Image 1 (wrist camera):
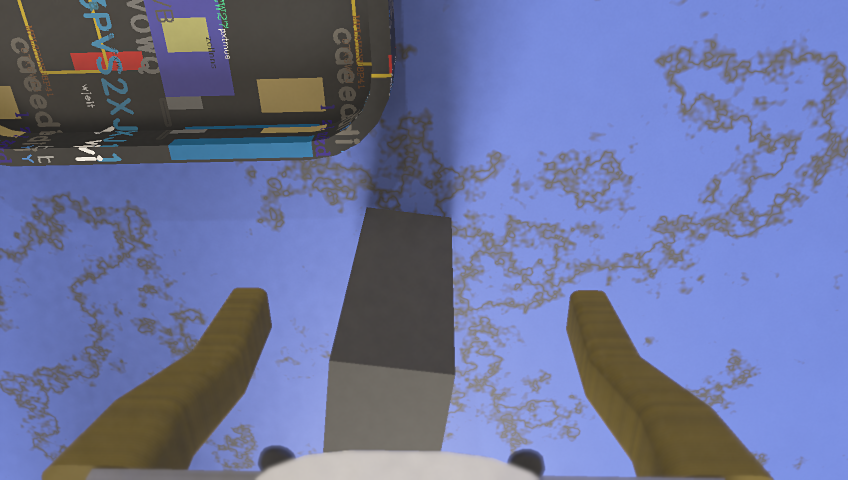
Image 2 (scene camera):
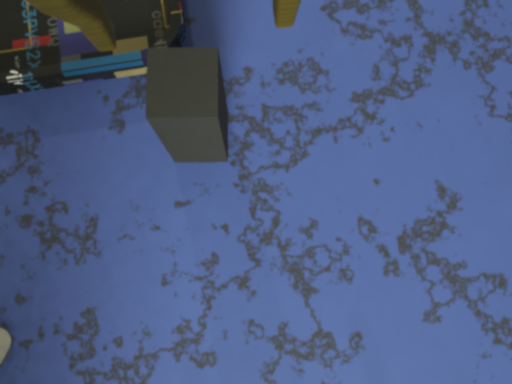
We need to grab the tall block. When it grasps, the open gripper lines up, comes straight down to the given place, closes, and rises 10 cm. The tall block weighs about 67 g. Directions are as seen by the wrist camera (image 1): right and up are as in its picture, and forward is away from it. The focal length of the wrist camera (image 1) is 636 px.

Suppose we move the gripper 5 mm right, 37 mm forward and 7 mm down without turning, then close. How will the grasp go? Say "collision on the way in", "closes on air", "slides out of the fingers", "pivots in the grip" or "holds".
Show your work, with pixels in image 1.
Open fingertips: [316, 319] and [555, 321]
Their height above the table: 48 mm
Way in: clear.
The fingers overlap it by 35 mm from their tips.
Width at the pads: 33 mm
Once gripped, the pads press on it head-on.
Weight: about 67 g
Center of mass: [397, 317], 4 mm horizontally from the middle of where it's gripped
The pads can hold that.
Answer: holds
